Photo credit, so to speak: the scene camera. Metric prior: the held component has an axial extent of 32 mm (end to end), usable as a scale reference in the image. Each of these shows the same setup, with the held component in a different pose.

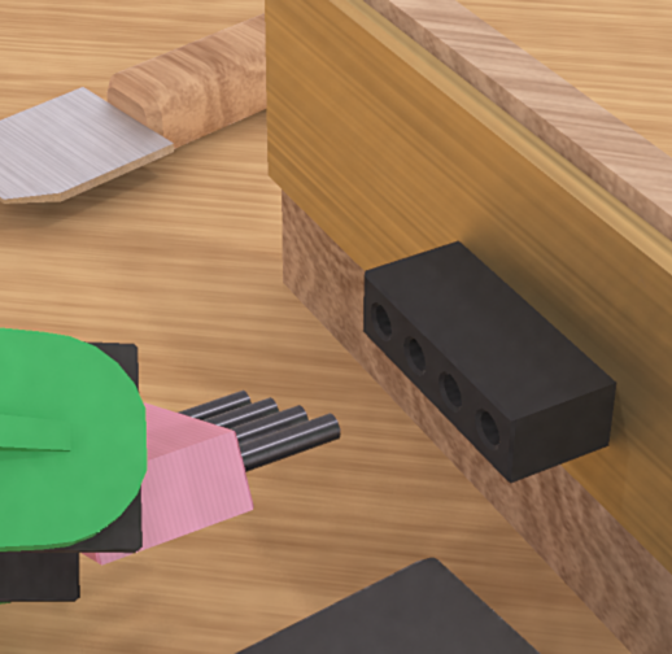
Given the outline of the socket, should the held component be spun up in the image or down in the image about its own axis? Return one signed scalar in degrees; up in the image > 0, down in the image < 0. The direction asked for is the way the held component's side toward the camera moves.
-28.1

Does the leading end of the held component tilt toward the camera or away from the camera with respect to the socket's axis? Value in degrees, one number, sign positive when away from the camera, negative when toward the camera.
0.9

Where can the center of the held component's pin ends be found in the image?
(287, 413)

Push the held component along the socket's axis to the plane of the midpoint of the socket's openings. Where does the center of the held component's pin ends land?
(418, 367)

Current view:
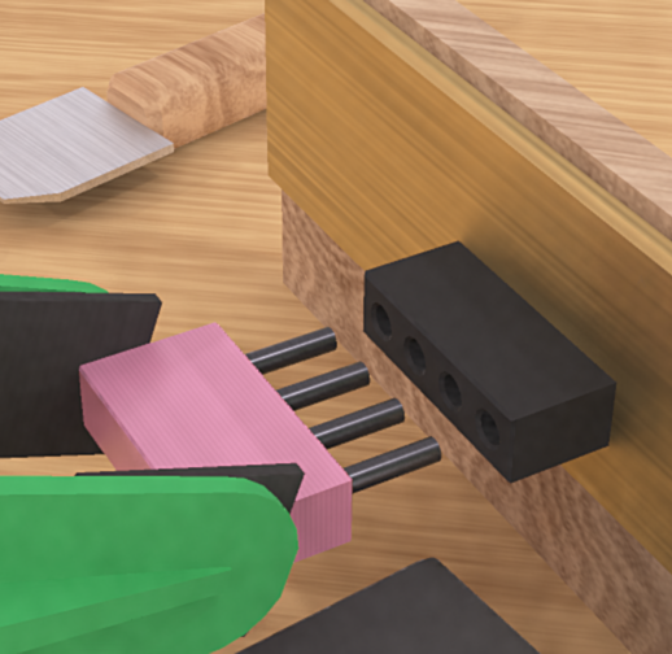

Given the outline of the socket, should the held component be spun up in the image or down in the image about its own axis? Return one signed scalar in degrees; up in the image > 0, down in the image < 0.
0.0

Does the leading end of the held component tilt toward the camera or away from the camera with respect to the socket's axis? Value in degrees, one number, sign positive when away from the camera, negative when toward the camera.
0.0

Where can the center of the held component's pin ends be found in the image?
(380, 391)

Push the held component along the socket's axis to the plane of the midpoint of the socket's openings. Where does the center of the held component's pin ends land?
(432, 373)

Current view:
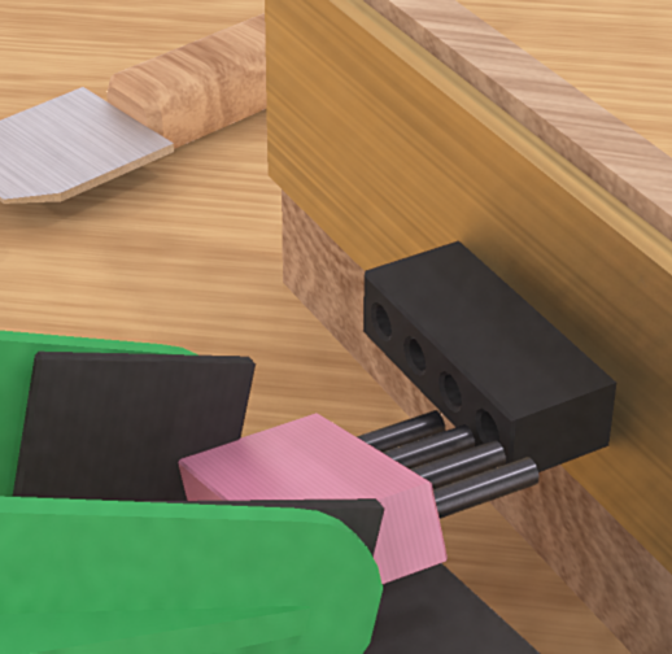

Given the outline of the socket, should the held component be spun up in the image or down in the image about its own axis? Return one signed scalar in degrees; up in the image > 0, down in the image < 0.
-24.3

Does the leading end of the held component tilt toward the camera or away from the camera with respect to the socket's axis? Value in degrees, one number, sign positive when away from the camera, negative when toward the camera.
-5.6

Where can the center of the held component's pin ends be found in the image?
(483, 445)

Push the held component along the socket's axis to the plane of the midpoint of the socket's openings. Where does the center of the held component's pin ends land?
(494, 441)

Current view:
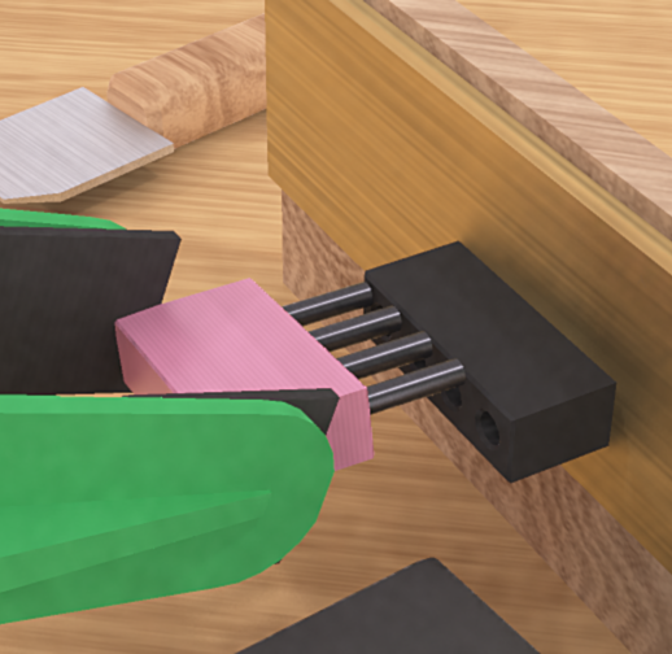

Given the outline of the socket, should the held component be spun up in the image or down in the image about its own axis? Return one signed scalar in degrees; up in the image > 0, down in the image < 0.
-10.5

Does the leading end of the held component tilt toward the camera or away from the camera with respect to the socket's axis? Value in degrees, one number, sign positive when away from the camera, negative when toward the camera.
-4.1

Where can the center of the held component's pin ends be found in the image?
(410, 330)

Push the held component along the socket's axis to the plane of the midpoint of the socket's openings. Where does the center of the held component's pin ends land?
(420, 327)

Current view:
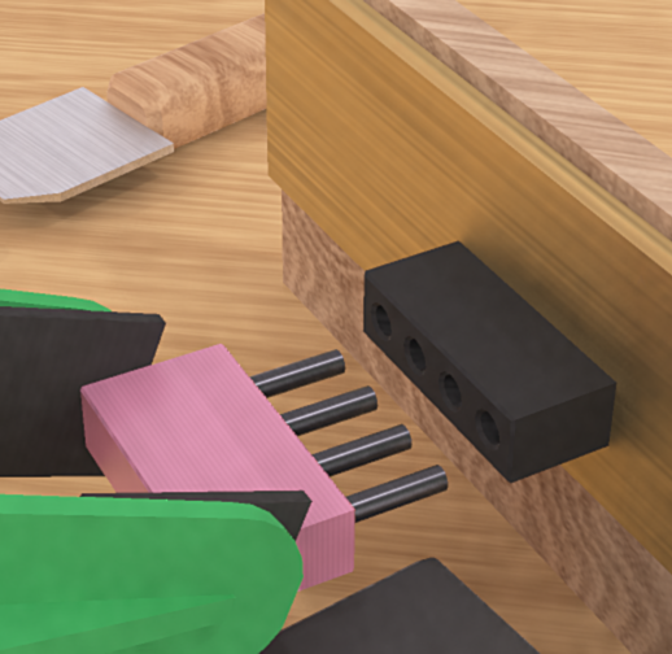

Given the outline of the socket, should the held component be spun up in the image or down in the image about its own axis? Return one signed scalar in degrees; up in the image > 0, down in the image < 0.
0.0

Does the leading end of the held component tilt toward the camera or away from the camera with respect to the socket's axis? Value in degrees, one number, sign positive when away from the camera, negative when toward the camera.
-1.1

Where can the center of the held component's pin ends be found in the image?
(388, 417)

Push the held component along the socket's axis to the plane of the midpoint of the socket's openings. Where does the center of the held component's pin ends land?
(454, 393)

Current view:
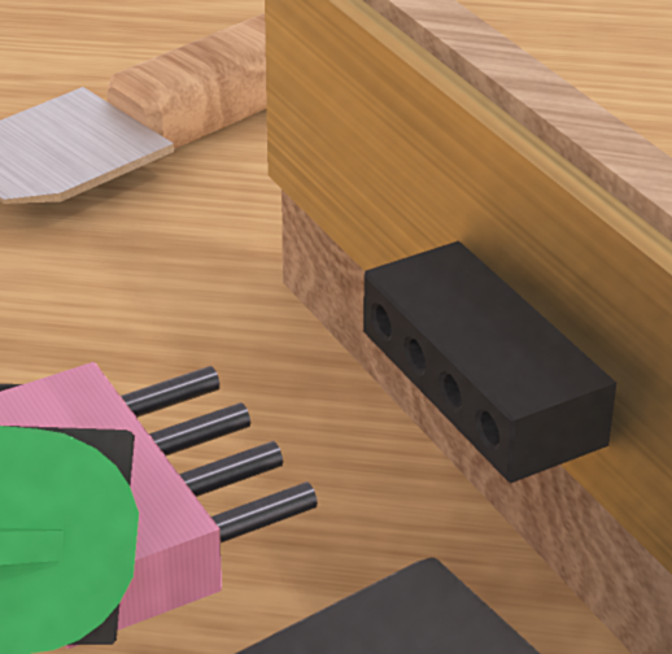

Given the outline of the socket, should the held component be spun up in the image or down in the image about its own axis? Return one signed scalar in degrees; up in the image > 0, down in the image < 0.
0.0

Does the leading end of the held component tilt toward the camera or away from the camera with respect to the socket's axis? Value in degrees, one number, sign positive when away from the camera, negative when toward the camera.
0.0

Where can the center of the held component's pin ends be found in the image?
(260, 434)

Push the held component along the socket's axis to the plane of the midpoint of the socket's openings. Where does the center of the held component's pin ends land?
(432, 373)
